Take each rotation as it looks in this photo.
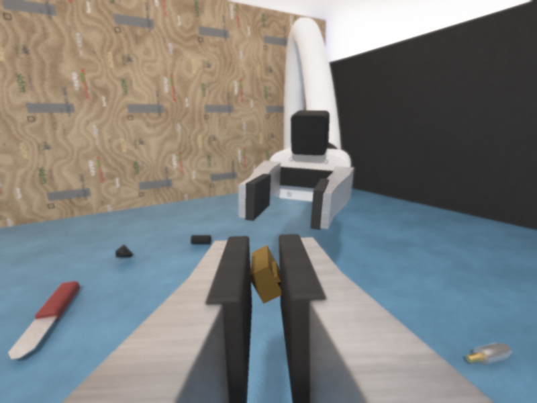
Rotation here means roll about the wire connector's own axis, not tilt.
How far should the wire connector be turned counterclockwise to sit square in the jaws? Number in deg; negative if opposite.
-25
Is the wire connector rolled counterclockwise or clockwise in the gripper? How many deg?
Counterclockwise, 25°
